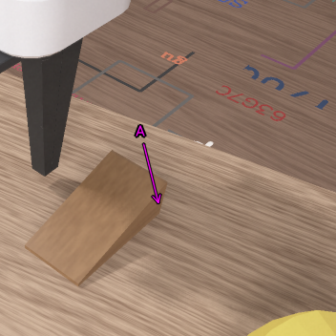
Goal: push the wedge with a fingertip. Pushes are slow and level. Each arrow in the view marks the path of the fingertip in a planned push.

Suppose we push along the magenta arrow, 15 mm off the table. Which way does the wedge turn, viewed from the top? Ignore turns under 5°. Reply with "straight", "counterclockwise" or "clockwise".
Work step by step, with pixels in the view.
The push goes from (143, 143) to (158, 202).
In the view, it goes mostly down.
The center of mass is at (106, 210). Projected to the push's height, it's at (107, 205).
The push's line passes right of the center of mass.
Pushing down, right of the center of mass, turns it clockwise.
Answer: clockwise
